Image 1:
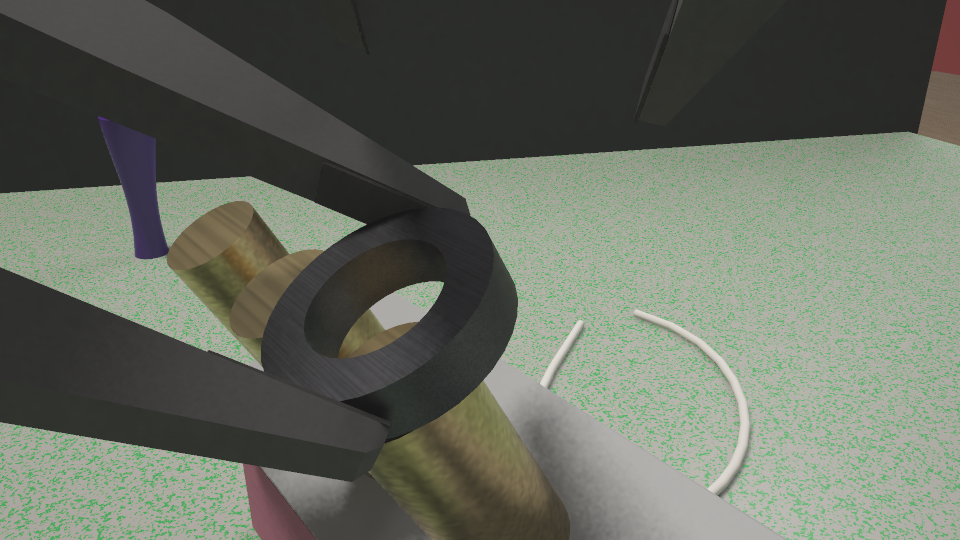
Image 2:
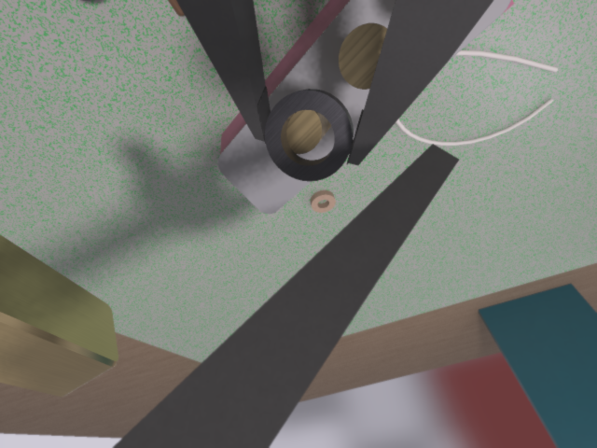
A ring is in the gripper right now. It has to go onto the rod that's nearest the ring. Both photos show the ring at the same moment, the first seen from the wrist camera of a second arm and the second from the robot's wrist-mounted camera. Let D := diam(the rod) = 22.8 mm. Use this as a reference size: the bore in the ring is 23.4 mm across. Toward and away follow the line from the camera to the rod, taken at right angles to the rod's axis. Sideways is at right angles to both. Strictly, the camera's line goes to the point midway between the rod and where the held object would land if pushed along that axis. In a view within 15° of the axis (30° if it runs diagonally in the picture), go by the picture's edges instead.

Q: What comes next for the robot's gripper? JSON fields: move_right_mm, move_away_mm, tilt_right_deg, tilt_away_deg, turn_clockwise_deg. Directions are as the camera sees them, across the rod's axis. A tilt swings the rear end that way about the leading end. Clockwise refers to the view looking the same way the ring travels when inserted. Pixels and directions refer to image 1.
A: {"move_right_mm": -5.3, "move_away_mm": -4.7, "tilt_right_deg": 0, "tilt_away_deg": 0, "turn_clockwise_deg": 0}
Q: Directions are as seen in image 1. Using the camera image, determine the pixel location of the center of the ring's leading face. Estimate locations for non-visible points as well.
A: (403, 336)
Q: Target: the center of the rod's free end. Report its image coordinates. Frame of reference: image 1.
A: (391, 379)
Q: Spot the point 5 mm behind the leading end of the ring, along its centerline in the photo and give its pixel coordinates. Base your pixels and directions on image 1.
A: (388, 315)
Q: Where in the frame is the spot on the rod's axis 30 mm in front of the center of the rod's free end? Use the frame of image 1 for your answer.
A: (280, 235)
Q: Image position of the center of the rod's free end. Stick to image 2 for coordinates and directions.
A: (297, 129)
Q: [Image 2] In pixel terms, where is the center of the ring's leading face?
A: (311, 134)
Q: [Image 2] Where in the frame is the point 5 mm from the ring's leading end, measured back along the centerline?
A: (309, 136)
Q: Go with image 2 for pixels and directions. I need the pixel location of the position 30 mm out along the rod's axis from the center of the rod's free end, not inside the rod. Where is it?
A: (279, 144)
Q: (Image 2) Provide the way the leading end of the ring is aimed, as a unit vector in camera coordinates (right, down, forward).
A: [0.23, -0.46, 0.86]
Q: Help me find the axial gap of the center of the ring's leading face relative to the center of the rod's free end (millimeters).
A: 1.5
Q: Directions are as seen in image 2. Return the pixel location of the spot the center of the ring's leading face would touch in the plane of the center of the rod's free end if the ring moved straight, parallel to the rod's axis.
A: (311, 134)
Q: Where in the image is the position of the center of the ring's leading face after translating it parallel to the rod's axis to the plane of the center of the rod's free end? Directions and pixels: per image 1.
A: (408, 343)
